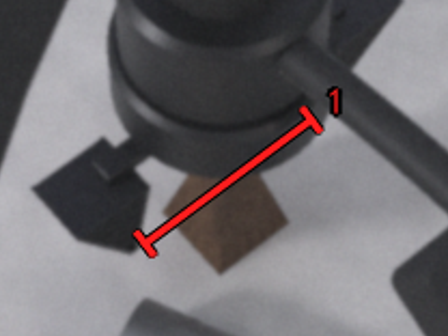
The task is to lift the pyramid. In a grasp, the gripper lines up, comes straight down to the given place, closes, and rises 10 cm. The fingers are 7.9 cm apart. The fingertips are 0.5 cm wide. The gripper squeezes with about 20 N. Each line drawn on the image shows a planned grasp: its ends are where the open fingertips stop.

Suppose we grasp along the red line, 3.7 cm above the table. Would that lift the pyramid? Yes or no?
Yes
